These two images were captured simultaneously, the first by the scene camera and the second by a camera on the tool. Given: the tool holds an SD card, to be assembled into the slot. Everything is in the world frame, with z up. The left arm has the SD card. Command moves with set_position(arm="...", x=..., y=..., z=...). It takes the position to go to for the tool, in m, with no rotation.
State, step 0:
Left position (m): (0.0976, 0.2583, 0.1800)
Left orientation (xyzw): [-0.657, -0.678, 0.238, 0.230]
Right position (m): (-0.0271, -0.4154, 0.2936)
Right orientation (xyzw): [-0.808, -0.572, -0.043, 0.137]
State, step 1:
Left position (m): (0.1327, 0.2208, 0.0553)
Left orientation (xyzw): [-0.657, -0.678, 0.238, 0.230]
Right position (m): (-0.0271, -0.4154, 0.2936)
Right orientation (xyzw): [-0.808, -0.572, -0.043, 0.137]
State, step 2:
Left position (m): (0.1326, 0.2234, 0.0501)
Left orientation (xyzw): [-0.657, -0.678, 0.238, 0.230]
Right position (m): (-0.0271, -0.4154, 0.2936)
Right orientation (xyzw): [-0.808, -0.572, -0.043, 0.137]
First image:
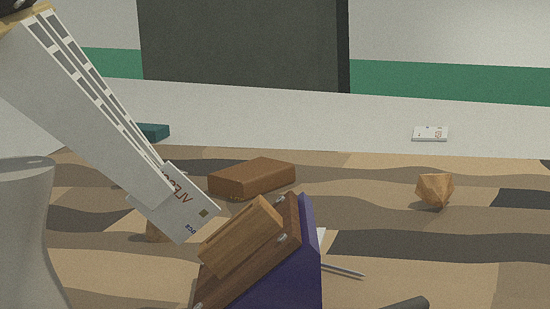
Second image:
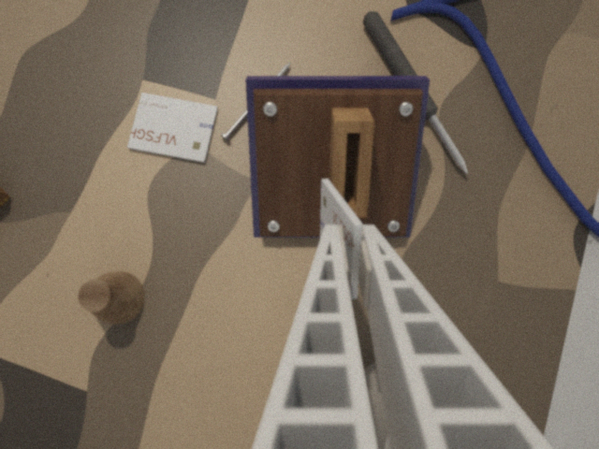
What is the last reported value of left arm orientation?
[-0.657, -0.678, 0.238, 0.230]
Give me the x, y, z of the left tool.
(0.1326, 0.2234, 0.0501)
